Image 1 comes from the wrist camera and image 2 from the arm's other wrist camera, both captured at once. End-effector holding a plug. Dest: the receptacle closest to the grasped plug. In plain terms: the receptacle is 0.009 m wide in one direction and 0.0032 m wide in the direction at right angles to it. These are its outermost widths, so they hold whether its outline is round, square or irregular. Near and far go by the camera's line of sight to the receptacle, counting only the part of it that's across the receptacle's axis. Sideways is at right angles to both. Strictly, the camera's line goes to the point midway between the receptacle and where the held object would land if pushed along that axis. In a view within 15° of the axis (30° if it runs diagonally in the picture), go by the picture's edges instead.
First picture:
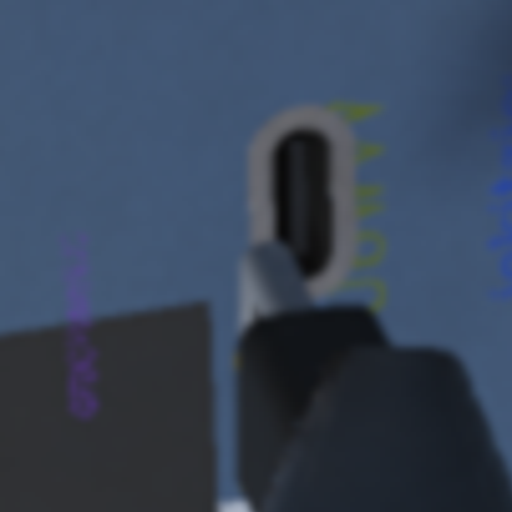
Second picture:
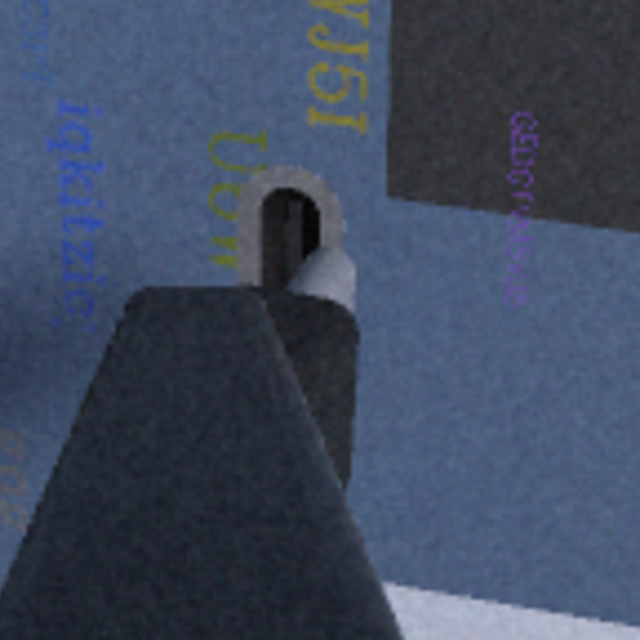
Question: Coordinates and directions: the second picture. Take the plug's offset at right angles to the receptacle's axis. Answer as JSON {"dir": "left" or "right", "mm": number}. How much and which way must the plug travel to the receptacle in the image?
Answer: {"dir": "left", "mm": 3.0}

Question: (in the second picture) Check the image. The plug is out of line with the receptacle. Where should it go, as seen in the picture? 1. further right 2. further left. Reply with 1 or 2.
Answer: 2

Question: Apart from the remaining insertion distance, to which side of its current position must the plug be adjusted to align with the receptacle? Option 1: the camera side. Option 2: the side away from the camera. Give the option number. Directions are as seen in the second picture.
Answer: 2

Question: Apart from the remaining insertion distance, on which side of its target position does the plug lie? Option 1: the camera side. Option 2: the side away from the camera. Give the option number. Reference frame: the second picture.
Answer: 1

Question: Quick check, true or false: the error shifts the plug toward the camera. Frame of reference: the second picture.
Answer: True
